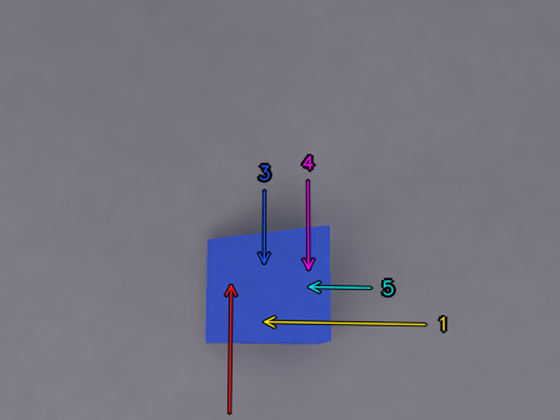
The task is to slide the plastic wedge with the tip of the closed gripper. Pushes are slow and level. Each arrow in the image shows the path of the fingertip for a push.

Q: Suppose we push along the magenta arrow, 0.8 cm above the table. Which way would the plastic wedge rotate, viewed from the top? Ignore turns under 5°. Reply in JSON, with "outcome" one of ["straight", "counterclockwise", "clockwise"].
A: {"outcome": "clockwise"}
